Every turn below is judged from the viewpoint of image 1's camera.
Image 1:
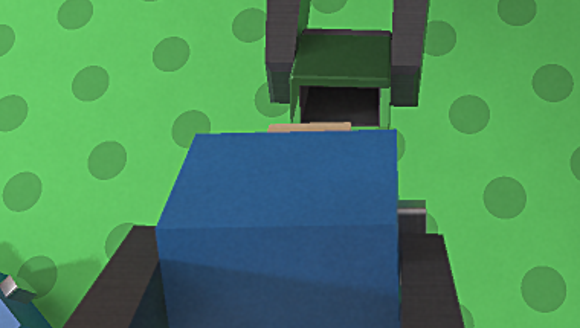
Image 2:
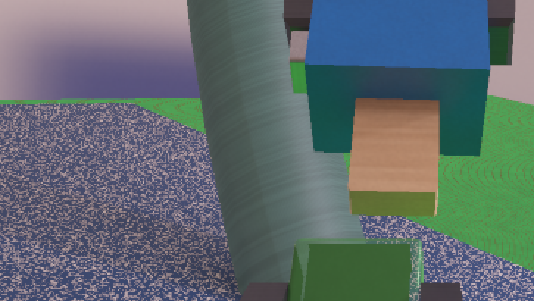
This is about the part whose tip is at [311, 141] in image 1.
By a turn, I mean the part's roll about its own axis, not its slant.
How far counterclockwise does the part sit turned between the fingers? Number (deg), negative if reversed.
+2.9
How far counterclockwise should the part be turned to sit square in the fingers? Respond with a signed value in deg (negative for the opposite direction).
-2.9
